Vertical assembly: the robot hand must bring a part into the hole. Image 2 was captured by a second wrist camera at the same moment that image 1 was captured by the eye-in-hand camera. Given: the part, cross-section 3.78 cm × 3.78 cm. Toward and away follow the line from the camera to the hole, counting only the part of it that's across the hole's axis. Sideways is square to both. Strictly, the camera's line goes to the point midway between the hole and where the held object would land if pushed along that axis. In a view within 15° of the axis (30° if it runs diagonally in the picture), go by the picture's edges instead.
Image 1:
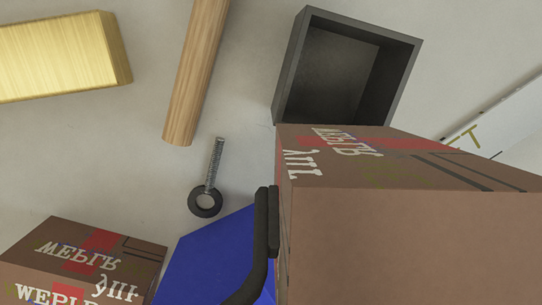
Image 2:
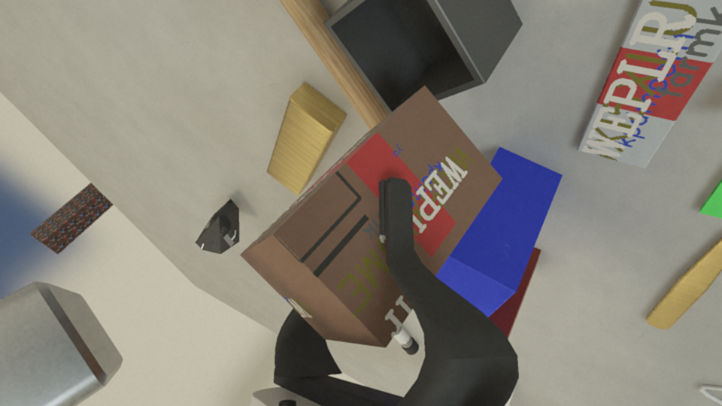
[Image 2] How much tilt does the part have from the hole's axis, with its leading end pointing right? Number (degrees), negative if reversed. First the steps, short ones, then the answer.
Leading end at (427, 153)
50 mm back along its center line: (338, 255)
If it were straight, that would be at (353, 267)
The difference has a component of 18.7 px left
At about 3.47 px/mm, that's 18.7 / 3.47 = 5.4 mm
Its back end leans asin(5.4 / 50) = 6° that way, so its leading end points right
So: 6
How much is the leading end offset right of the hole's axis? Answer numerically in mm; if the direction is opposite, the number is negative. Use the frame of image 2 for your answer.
28.8
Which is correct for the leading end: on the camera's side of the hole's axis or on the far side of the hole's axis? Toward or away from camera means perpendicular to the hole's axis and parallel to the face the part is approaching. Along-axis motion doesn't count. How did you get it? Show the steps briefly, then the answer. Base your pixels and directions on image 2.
Image 2: leading end at (427, 153), hole at (398, 51)
Image 1: leading end at (328, 179), hole at (345, 84)
Let g be the gap along the axis, d the offset away from image 2's camera, and s the offset to the right in image 2
s ≈ 28.8 mm
In image 2 it looks 17.2 mm out along the axis: 0.67 g + 0.74 d - 0.11 s = 17.2
In image 1 it looks 7.9 mm out along the axis: 0.28 g - 0.83 d + 0.48 s = 7.9
Solving: g = 16.4 mm, d = 12.7 mm
So: Far side
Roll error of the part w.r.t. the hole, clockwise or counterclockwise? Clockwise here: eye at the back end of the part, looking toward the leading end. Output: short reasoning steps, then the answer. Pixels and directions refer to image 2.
Across its leading end, its midline runs from (392, 112) to (462, 193)
Matched to the hole, that would run from (399, 107) to (453, 195)
So it's rolled about 13° counterclockwise
So: Counterclockwise
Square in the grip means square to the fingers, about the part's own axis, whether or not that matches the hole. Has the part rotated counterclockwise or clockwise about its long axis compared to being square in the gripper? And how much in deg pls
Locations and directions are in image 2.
0°
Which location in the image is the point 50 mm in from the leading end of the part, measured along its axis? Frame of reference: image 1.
(381, 258)
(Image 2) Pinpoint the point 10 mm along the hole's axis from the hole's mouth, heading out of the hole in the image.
(384, 68)
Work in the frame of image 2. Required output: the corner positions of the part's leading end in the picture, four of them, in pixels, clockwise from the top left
(366, 133), (425, 85), (502, 178), (429, 206)
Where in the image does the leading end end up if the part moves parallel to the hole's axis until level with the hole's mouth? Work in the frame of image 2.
(447, 124)
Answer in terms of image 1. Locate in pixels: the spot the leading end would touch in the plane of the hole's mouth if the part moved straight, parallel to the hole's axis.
(320, 162)
